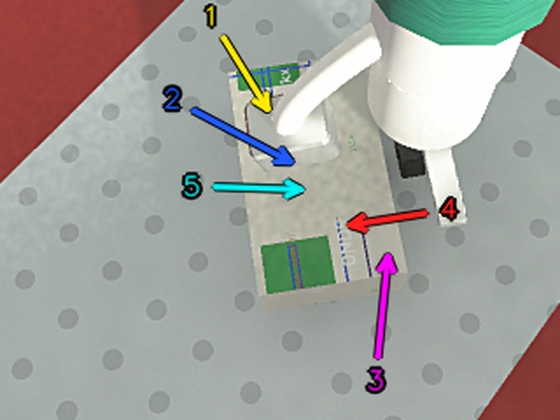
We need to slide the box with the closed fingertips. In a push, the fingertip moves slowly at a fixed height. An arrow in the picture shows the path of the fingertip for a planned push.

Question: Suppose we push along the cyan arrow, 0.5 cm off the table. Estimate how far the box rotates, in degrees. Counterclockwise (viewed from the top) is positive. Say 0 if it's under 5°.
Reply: 0

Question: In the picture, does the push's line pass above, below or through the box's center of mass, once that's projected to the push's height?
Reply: Through it

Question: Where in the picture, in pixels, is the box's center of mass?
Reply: (313, 180)

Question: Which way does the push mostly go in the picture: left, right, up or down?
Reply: right

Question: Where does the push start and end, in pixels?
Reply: From (215, 186) to (300, 189)
